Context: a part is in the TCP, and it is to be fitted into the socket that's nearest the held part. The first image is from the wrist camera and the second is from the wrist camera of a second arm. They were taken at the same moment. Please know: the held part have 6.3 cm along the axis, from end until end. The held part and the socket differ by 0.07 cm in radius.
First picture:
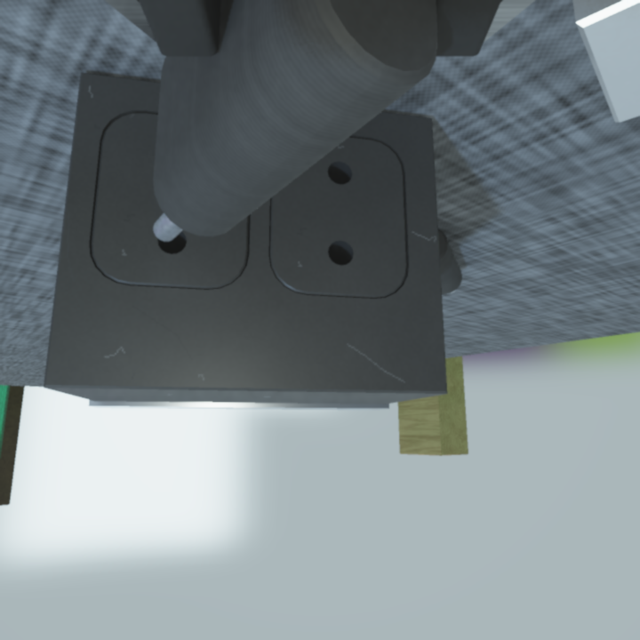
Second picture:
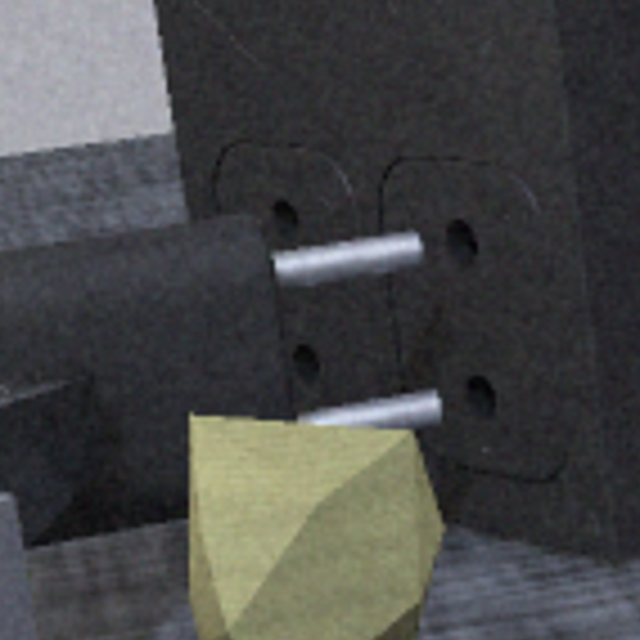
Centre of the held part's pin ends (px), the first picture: (167, 184)
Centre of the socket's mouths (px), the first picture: (175, 197)
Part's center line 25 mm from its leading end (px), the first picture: (217, 120)
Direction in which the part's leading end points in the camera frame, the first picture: [-0.55, 0.17, 0.81]
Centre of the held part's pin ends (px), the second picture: (430, 328)
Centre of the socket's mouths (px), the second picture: (471, 320)
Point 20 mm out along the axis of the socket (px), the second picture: (335, 360)
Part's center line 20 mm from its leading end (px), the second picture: (261, 358)
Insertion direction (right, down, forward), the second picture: [0.73, -0.27, 0.63]
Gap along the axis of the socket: 7 mm
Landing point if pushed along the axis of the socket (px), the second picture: (475, 315)
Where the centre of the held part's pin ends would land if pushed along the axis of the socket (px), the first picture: (170, 200)
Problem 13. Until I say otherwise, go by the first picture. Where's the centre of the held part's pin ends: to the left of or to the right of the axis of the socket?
Left
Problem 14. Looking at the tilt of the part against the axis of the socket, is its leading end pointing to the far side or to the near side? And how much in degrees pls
6° to the far side
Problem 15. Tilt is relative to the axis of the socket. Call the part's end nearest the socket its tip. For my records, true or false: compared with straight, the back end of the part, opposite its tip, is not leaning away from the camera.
True
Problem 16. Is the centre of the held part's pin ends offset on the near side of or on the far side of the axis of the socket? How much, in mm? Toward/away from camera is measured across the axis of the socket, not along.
1 mm to the near side
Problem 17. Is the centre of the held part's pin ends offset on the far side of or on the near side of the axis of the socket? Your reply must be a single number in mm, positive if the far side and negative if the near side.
-1
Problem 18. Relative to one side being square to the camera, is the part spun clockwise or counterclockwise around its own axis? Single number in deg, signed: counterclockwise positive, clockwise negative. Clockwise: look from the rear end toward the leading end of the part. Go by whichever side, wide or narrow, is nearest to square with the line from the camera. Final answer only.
29
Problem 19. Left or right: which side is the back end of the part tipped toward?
Right
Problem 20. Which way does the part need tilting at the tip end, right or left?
Right
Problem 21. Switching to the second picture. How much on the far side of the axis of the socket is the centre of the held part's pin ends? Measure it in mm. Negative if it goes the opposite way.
-1
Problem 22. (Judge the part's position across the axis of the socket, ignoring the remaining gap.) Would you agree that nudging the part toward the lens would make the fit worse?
Yes
